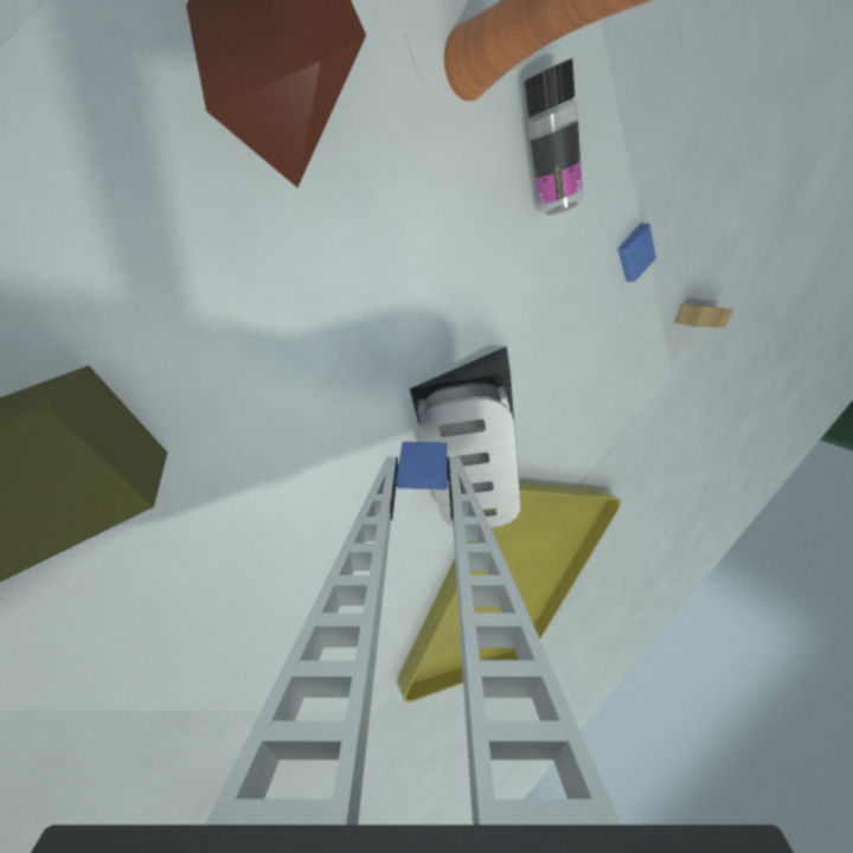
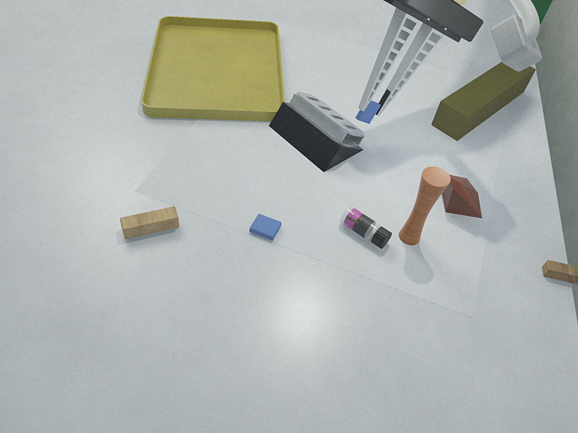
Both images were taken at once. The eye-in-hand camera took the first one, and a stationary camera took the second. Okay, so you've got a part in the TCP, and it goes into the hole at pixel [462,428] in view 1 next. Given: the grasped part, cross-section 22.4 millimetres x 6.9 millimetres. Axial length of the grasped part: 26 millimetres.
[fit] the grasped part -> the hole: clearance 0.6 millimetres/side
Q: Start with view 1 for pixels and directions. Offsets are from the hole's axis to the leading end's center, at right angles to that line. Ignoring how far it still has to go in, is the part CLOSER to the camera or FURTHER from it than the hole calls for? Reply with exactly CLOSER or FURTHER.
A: FURTHER
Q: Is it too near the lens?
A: No
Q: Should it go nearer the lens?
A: Yes
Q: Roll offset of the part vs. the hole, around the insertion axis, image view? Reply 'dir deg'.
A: cw 11
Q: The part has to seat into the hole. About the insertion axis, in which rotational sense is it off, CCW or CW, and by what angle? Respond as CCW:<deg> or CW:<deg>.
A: CW:11
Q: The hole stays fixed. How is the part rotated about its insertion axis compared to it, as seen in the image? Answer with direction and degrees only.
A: clockwise 11 degrees
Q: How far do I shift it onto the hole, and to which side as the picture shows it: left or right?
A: 18.9 mm to the right
